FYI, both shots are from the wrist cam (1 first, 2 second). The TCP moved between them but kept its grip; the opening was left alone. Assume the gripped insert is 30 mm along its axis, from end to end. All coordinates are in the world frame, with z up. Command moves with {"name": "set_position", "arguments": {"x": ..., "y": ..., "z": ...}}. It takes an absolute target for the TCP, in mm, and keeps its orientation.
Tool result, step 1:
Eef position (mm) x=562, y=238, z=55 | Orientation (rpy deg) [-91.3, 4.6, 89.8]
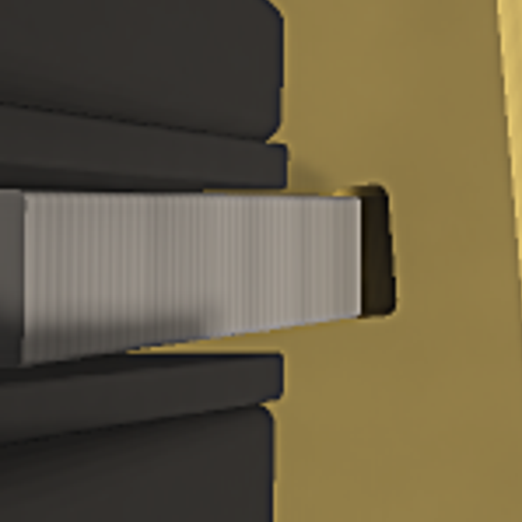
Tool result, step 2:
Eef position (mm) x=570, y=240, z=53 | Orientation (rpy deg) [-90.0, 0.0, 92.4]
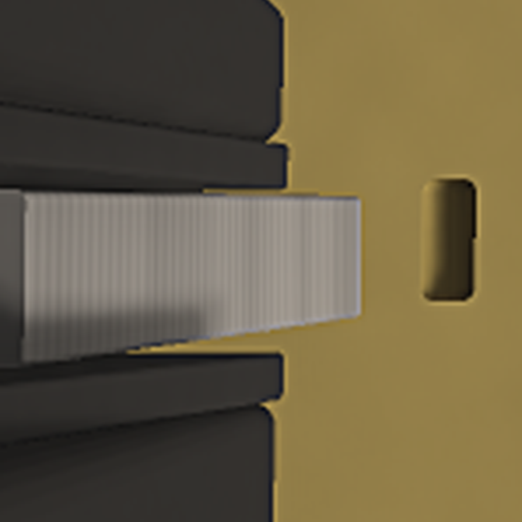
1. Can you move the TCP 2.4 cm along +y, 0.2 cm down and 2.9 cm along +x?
{"name": "set_position", "arguments": {"x": 599, "y": 264, "z": 51}}
